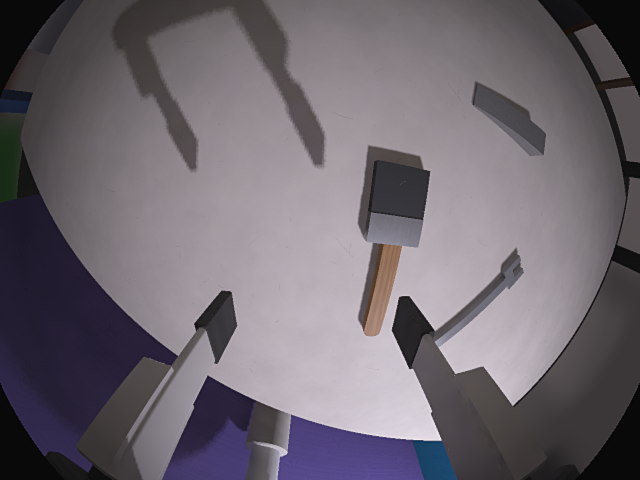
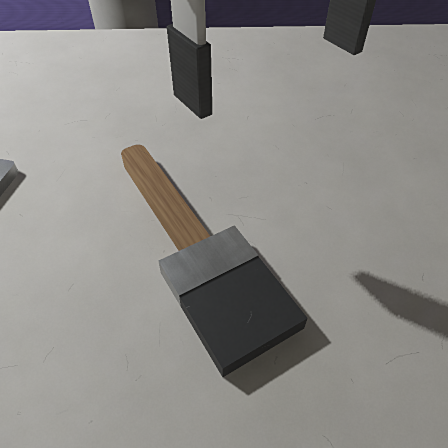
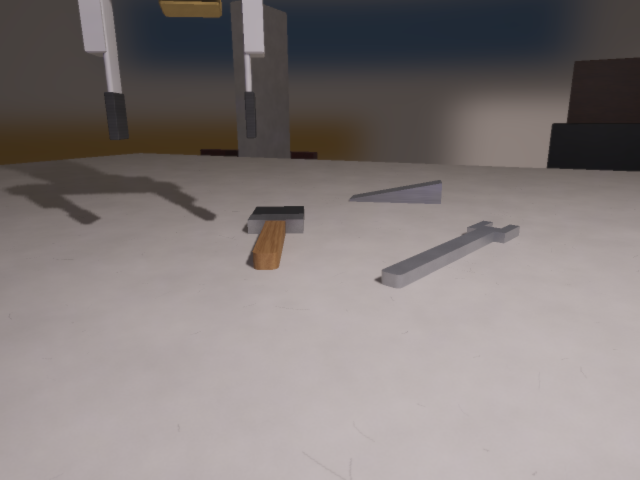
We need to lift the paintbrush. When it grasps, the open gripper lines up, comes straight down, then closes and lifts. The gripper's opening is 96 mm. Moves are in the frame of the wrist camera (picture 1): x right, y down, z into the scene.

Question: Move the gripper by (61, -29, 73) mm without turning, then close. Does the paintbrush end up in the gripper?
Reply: Yes
